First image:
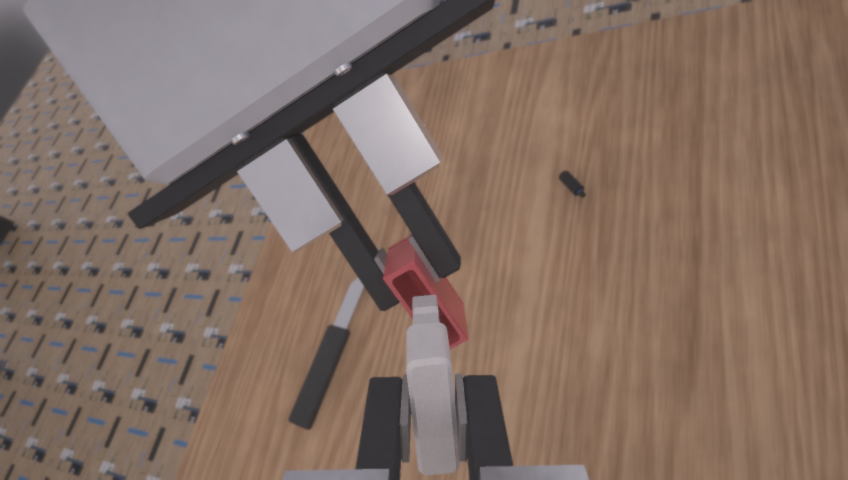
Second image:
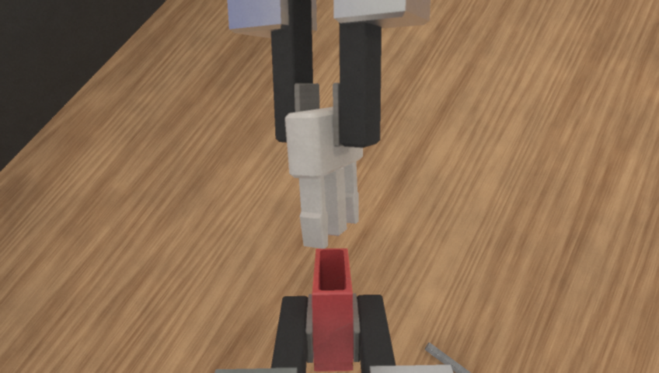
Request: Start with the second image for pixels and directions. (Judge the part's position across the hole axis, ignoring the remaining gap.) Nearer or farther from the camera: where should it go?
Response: nearer
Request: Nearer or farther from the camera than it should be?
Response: farther
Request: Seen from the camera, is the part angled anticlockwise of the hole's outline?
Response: No
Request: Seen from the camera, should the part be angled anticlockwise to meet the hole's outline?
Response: Yes
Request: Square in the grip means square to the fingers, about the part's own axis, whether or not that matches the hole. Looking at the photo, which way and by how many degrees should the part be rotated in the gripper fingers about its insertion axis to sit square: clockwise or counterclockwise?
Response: clockwise, 4°
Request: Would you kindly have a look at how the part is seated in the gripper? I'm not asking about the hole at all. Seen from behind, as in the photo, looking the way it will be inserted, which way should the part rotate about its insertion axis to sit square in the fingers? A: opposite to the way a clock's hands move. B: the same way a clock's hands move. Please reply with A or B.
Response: B
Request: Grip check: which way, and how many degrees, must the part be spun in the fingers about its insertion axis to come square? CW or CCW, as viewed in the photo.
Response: CW 4°
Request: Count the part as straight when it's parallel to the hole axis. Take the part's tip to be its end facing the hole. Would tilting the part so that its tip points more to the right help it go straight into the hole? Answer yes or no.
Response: no
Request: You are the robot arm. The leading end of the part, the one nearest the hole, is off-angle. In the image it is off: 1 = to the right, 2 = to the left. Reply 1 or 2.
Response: 1
